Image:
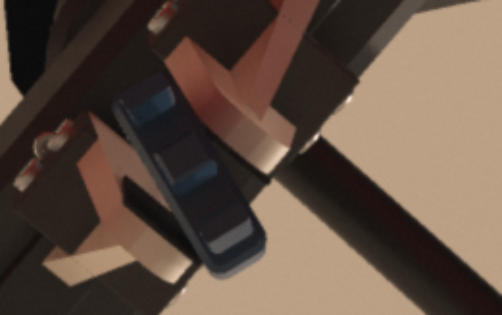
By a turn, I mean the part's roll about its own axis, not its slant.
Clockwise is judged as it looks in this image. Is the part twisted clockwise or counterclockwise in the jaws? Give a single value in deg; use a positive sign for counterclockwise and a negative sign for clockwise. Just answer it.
-17
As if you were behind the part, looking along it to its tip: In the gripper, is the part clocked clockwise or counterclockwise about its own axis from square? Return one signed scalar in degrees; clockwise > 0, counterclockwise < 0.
-17
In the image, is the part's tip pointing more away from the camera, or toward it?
toward
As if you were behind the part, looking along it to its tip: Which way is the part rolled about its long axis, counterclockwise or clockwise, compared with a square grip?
counterclockwise
